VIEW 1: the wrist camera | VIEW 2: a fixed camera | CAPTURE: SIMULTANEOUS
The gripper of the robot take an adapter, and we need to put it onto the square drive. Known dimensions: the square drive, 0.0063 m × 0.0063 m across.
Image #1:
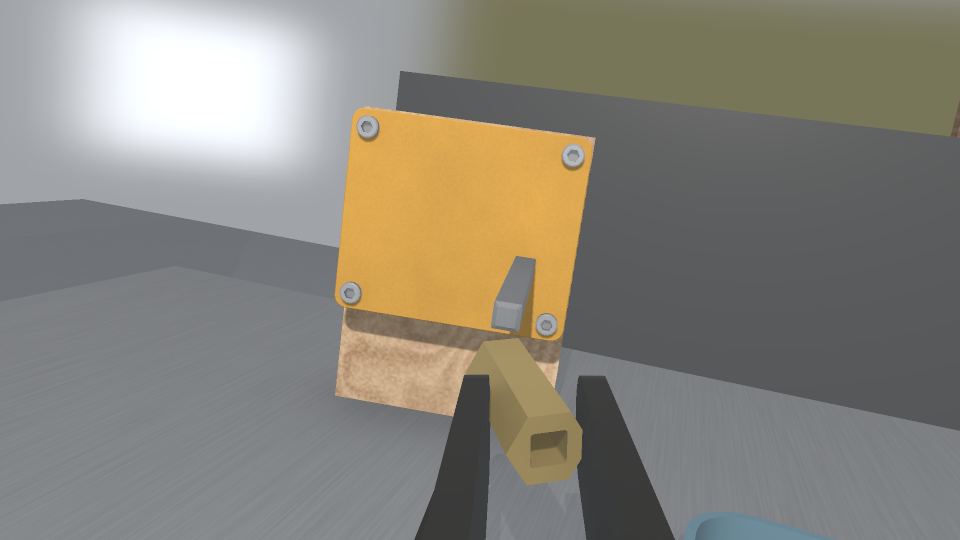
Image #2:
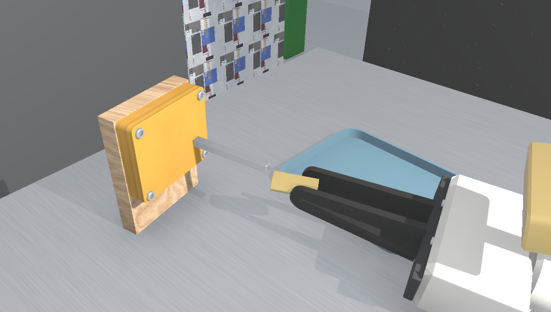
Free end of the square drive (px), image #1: (506, 317)
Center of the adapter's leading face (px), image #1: (500, 367)
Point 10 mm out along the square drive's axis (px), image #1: (502, 329)
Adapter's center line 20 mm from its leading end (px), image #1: (526, 412)
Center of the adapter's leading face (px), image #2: (272, 180)
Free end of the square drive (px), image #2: (268, 168)
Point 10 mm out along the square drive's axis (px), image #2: (281, 172)
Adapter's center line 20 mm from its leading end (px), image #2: (299, 185)
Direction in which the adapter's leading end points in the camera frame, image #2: [-0.98, -0.18, 0.07]
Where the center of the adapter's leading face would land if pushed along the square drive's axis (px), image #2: (268, 179)
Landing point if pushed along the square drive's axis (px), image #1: (501, 364)

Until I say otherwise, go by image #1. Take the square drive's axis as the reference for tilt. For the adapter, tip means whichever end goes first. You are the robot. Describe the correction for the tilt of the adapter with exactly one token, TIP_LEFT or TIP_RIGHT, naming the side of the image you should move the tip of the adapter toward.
TIP_RIGHT

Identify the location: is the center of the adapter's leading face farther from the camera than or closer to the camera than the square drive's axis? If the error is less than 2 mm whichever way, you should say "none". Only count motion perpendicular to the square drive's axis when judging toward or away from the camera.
Farther

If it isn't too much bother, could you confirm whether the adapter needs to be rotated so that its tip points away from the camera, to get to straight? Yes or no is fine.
Yes

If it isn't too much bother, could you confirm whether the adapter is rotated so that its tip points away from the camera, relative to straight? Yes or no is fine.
No

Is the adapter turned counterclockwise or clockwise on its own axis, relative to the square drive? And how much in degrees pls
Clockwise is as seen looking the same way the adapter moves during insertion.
8.6 degrees counterclockwise

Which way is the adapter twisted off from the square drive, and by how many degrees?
Counterclockwise, 8.6°

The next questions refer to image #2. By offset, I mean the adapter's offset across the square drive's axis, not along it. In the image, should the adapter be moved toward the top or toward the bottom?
Top

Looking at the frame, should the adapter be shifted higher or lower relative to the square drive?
Higher
